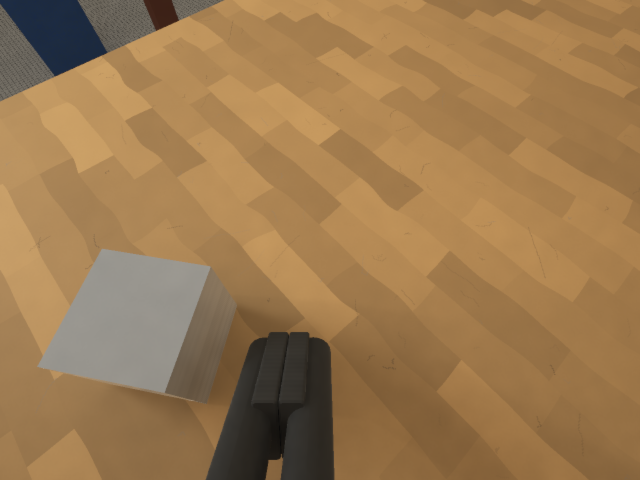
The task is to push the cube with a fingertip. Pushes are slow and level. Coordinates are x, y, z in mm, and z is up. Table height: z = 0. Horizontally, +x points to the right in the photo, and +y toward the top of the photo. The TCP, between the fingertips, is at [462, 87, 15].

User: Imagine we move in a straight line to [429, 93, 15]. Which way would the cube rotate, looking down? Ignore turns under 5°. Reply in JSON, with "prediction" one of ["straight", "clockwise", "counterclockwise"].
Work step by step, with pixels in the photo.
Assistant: The push goes from [290, 356] to [192, 337].
In the photo, it goes mostly left.
The center of mass is at [156, 329]. Projected to the push's height, it's at [160, 332].
The push's line passes through the center of mass.
Pushing left, through the center of mass, slides it with almost no turn.
Answer: {"prediction": "straight"}
